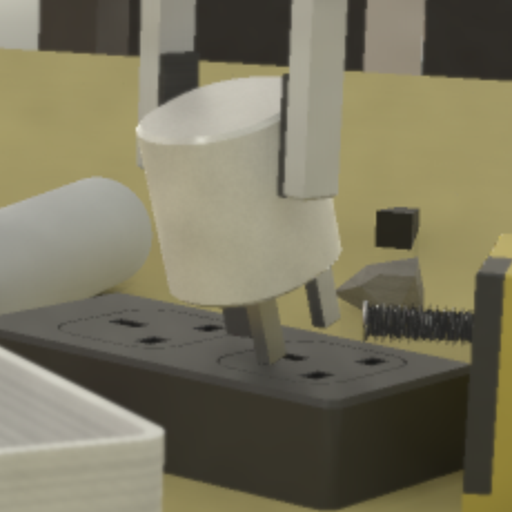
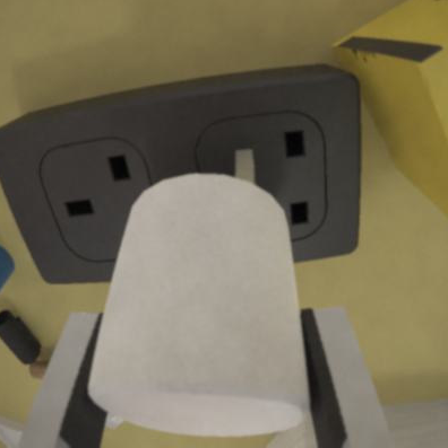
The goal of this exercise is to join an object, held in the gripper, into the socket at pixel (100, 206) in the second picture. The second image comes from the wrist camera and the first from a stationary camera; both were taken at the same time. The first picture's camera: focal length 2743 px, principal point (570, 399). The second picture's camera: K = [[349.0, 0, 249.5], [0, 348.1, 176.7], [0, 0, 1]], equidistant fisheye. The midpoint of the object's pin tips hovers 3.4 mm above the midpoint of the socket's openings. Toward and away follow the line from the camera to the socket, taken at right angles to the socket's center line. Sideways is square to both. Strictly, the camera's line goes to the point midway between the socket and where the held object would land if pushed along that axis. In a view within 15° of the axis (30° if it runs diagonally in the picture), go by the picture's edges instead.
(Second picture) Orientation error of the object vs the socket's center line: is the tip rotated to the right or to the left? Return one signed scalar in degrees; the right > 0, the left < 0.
-6
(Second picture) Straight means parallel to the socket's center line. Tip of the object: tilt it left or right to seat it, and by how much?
Right by 6°
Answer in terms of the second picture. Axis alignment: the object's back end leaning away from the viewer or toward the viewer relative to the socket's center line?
away
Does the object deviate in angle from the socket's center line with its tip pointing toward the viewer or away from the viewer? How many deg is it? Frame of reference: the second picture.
15° toward
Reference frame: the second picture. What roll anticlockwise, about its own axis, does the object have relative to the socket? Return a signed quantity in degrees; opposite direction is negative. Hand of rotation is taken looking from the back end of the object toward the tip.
-1
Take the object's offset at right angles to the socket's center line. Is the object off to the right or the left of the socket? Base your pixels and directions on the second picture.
It's off to the right.
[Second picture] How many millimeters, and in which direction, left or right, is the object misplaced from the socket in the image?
29.6 mm, right
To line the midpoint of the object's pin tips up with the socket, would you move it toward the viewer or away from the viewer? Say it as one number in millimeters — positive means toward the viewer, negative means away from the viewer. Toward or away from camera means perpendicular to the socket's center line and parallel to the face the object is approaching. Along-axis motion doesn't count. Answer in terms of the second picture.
-20.4
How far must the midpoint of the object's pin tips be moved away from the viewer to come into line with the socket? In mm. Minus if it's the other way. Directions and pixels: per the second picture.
20.4
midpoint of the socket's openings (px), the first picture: (151, 328)
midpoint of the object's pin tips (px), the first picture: (269, 337)
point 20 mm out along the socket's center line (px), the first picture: (154, 249)
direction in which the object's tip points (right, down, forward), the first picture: [0.13, 0.90, 0.41]
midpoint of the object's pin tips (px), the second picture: (214, 193)
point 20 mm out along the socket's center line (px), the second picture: (76, 242)
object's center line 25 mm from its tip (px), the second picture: (210, 268)
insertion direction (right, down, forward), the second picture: [-0.06, -0.40, 0.91]
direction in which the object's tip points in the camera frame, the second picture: [-0.03, -0.64, 0.77]
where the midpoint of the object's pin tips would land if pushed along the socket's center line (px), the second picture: (215, 188)
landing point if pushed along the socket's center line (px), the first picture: (268, 351)
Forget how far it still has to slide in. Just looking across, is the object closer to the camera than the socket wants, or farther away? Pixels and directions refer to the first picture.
closer
